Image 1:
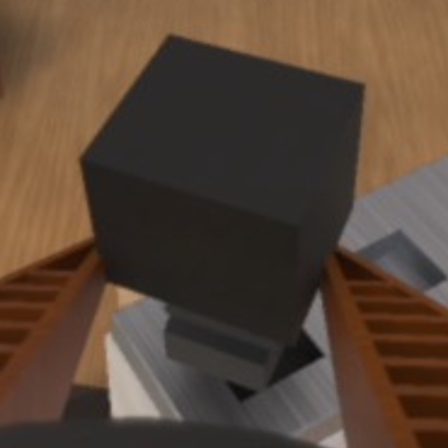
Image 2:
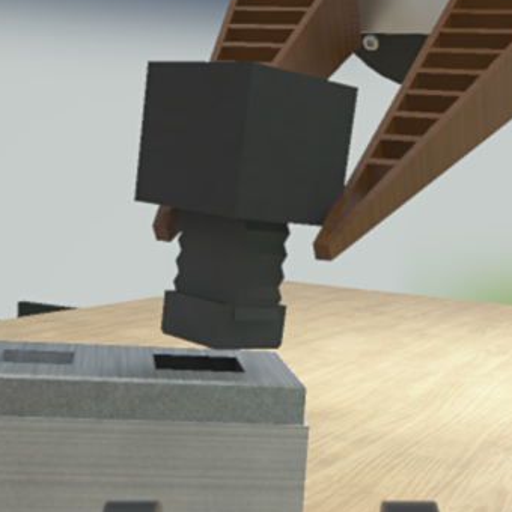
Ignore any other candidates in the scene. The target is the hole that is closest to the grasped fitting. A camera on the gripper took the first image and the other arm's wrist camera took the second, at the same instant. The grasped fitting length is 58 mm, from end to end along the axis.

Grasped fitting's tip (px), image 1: (234, 335)
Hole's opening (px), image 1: (255, 341)
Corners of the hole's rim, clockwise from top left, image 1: (186, 326), (269, 285), (325, 356), (240, 403)
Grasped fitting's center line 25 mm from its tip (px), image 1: (231, 254)
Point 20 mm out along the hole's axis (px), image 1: (261, 277)
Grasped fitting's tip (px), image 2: (220, 341)
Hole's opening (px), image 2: (197, 362)
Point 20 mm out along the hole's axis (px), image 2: (202, 273)
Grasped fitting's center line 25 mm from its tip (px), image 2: (234, 229)
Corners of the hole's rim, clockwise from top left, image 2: (152, 353), (236, 356), (246, 372), (155, 369)
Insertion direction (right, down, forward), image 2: [-0.06, 0.97, 0.23]
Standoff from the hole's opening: 5.1 mm
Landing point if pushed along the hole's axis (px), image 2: (219, 363)
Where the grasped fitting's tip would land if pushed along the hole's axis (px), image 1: (233, 351)
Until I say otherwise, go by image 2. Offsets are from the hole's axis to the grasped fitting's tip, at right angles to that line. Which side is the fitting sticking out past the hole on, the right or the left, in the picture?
right
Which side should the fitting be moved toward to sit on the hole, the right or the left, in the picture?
left
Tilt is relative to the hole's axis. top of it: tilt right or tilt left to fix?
left
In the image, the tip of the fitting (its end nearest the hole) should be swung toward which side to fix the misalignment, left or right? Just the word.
right
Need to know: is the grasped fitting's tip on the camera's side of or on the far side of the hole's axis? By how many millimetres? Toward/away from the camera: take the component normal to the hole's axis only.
0.2 mm to the far side
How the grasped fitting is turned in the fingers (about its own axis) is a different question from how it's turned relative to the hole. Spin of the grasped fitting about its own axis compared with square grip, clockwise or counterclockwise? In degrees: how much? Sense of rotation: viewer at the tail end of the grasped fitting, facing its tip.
21.1° clockwise
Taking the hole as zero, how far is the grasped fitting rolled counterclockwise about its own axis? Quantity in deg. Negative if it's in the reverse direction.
+35.1
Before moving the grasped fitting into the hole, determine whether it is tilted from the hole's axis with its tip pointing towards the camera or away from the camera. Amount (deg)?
0.3° towards
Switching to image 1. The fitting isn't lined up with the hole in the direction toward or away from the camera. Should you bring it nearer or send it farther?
Farther
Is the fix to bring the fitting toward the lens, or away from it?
Away from the lens, 2.7 mm.
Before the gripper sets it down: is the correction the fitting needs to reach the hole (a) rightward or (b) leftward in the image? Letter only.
a
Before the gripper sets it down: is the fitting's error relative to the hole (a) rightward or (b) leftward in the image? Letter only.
b
